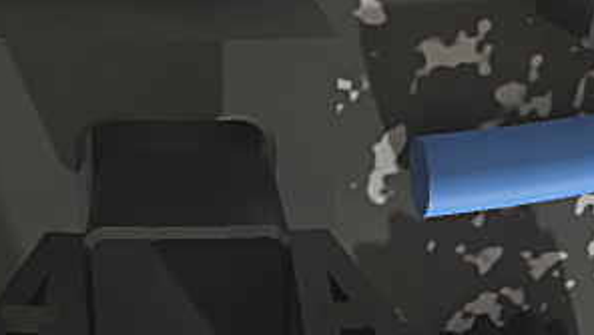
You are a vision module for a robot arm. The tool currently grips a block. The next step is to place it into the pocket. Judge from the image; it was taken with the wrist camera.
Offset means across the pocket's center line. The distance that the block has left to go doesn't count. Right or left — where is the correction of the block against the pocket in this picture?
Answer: Left
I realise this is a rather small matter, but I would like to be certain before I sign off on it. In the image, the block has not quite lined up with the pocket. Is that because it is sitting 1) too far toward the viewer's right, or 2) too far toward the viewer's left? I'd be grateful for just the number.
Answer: 1
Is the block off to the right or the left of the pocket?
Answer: It's off to the right.
